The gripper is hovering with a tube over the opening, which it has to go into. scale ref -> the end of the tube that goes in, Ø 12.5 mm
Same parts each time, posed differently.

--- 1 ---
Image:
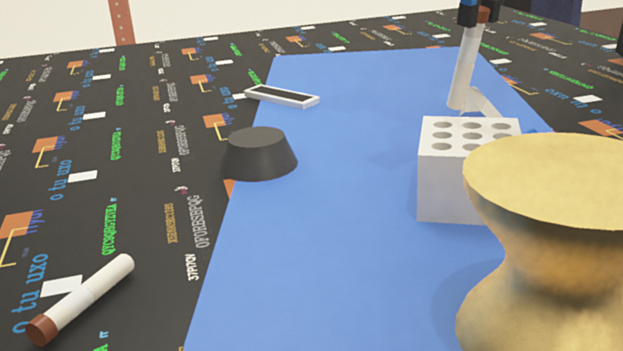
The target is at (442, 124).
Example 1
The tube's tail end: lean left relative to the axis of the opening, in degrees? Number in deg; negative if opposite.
-10.2

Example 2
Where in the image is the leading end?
(454, 106)

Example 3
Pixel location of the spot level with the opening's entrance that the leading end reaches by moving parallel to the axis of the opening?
(454, 122)

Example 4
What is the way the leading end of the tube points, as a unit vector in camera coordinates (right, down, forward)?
[-0.10, 0.85, 0.51]

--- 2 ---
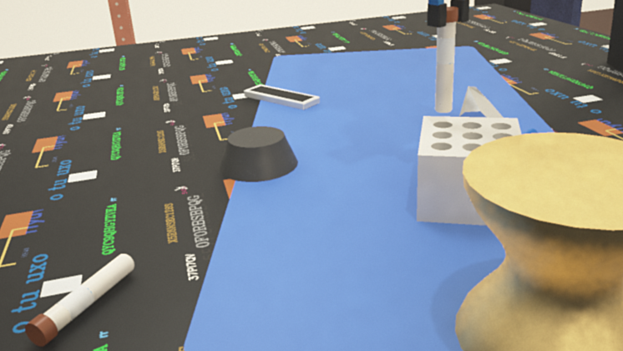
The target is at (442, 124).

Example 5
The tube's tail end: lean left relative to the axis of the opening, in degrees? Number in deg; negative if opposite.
0.0

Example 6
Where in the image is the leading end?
(443, 110)

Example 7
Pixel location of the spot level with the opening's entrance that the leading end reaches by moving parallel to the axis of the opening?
(442, 124)

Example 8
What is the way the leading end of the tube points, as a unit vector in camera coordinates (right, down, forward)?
[0.06, 0.91, 0.41]

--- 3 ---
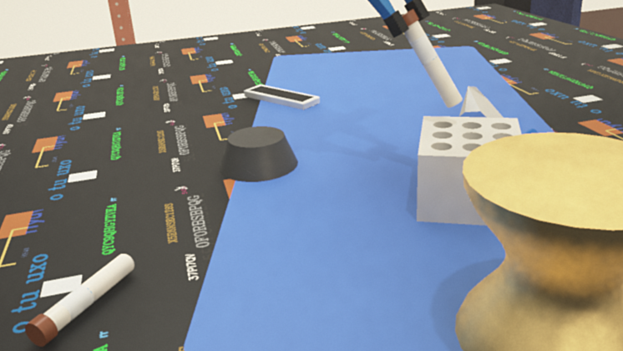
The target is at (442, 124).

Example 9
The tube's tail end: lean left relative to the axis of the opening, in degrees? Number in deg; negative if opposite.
30.8

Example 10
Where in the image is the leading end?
(455, 103)

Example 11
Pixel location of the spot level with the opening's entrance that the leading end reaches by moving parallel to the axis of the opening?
(454, 126)

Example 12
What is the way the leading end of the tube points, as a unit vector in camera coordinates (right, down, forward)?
[0.53, 0.83, 0.15]

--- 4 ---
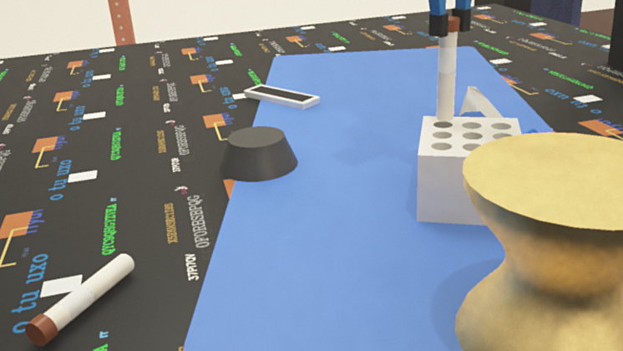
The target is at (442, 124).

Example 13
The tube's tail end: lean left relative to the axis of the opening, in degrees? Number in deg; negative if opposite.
0.0

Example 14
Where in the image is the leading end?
(444, 118)

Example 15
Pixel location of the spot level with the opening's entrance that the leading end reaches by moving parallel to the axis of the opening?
(444, 124)

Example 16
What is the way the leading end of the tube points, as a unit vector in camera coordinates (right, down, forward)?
[0.06, 0.91, 0.41]
